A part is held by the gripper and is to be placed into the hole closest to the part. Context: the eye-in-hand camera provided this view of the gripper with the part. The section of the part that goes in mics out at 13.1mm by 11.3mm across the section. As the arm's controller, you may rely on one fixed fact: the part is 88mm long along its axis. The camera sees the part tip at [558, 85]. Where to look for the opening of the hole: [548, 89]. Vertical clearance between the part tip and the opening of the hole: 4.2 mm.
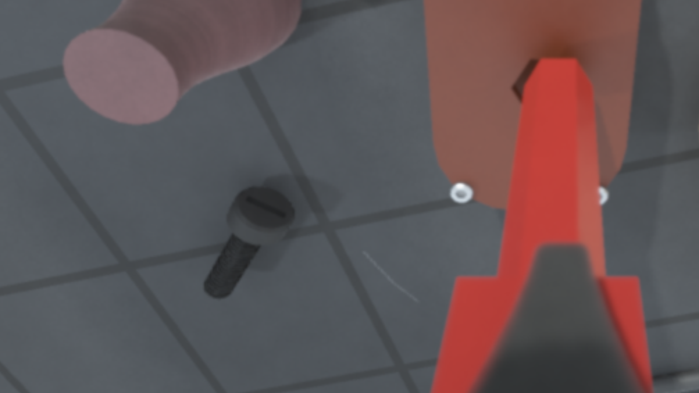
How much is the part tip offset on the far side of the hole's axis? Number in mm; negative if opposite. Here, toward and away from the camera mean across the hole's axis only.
-3.1

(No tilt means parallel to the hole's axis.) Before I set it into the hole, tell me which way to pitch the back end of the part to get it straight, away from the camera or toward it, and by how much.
Away from the camera by 3°

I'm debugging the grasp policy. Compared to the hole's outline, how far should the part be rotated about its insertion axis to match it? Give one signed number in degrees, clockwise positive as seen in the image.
2°

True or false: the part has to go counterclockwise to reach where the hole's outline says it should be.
False.

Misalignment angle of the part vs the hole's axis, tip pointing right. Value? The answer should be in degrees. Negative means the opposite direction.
1

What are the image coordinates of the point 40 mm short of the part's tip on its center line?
[553, 214]

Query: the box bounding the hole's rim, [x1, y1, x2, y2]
[513, 59, 584, 117]

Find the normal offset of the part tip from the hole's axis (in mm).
3.6 mm
